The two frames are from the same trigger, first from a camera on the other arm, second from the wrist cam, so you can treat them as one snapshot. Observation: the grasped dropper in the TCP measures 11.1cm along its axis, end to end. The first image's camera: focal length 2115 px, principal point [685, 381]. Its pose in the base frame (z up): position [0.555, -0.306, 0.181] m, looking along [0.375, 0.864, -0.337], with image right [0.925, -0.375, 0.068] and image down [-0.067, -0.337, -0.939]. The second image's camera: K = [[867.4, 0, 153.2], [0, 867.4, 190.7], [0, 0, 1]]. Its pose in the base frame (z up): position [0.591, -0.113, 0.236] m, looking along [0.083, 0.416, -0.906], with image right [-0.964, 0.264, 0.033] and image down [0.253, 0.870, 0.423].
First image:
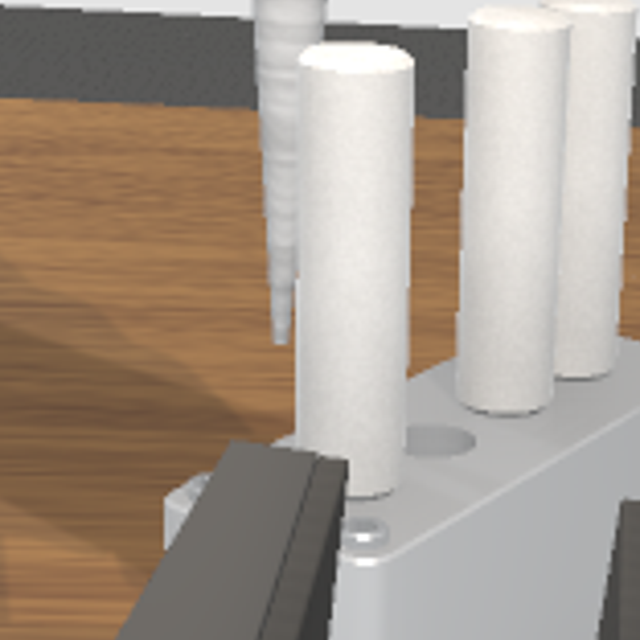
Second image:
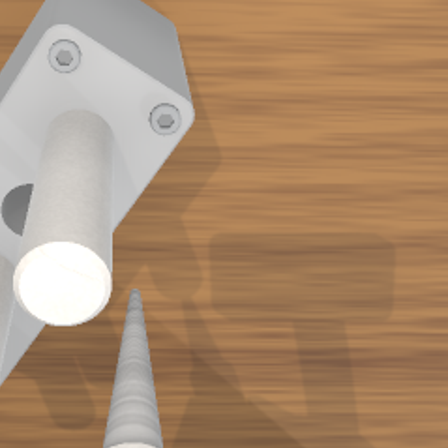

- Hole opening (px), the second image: [31, 211]
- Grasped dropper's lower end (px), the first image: [280, 342]
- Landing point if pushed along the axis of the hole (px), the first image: [280, 398]

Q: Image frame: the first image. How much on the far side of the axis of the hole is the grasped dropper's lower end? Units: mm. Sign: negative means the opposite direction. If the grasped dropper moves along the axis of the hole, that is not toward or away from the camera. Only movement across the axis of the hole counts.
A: 16
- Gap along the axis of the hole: 9 mm
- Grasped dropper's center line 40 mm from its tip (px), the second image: [133, 418]
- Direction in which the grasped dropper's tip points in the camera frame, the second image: [-0.01, -0.42, 0.91]
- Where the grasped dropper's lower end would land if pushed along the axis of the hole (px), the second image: [134, 272]
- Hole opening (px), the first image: [431, 440]
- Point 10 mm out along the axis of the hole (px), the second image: [26, 233]
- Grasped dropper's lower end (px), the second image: [135, 293]
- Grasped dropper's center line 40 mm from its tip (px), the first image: [288, 68]
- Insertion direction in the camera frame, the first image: [-0.07, 0.94, 0.34]
